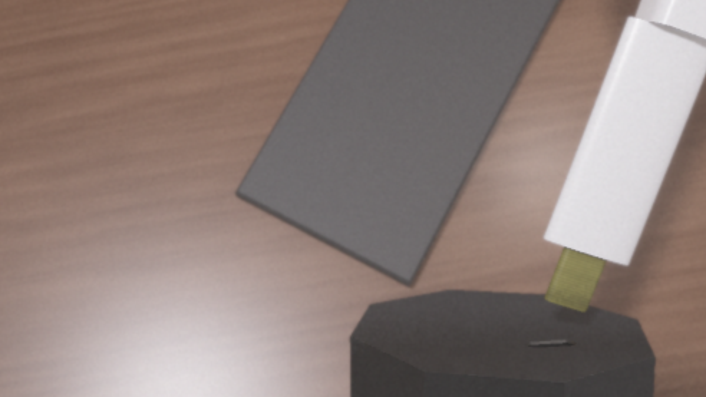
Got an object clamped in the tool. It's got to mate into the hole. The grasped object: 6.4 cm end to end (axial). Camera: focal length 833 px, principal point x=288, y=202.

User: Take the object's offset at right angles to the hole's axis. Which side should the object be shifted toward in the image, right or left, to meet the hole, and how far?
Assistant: Left, 1 mm

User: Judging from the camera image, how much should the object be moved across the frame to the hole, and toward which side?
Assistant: 1 mm toward the left

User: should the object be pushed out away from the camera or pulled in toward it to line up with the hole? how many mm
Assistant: pushed out away from the camera, 3 mm

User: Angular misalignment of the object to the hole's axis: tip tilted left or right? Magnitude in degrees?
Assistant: 18 degrees left

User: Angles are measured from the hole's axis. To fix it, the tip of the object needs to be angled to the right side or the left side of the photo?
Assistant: It needs to be angled to the right side.

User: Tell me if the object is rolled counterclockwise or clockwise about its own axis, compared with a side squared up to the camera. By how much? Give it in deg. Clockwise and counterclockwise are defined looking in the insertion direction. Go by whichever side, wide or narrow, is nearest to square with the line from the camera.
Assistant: 28 degrees counterclockwise

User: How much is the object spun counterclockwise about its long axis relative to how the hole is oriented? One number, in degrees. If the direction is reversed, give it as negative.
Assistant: -2

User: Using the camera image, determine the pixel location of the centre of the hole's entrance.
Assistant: x=551, y=343

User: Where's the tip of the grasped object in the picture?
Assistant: x=564, y=305

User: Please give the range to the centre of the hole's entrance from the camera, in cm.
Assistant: 9.6 cm

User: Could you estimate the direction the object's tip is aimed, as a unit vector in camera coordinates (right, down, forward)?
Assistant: [-0.31, 0.94, 0.15]

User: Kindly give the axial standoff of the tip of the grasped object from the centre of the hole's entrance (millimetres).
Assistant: 5

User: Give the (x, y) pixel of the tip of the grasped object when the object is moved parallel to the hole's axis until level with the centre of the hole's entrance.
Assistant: x=563, y=352

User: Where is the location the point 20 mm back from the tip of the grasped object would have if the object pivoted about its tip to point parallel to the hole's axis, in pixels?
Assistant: x=571, y=113

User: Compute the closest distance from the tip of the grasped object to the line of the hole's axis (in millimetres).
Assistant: 3
